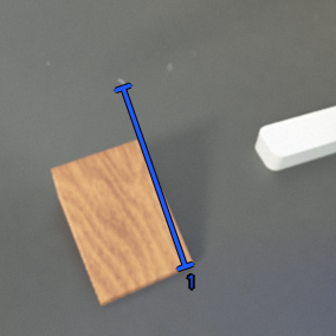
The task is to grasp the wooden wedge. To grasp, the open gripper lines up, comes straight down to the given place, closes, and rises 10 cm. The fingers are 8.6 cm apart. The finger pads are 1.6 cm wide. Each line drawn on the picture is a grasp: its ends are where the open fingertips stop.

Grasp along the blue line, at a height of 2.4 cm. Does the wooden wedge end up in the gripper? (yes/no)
no
